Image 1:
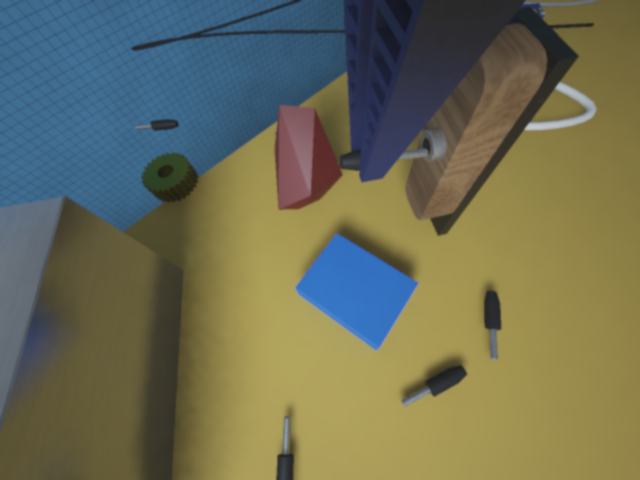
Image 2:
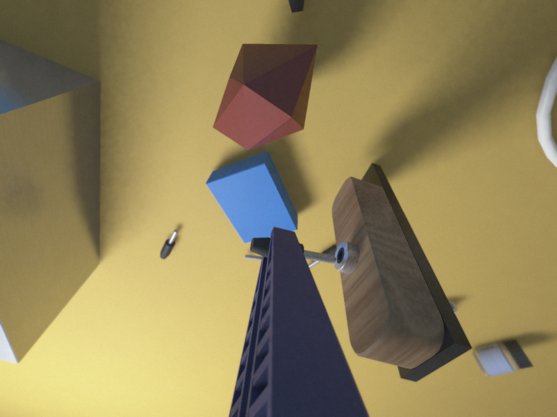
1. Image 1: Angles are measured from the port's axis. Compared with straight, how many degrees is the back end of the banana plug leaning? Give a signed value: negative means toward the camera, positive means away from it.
-7°
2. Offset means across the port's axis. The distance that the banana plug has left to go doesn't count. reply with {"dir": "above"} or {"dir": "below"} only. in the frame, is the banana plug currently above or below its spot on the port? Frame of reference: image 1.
{"dir": "below"}
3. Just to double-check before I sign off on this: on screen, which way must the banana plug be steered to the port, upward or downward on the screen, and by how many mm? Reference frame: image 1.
Upward, 2.6 mm
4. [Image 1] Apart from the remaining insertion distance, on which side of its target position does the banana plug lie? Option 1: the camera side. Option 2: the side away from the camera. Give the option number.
1
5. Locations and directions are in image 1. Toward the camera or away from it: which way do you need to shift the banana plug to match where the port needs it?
Away
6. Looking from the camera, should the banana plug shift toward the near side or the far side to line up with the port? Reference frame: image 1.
Far side
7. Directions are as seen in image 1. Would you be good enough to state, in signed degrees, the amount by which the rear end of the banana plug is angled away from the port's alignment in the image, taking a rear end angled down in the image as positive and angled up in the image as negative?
-6°
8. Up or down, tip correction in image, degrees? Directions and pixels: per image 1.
Up 6°
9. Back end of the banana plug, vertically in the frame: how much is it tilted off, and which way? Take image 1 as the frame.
6°, up
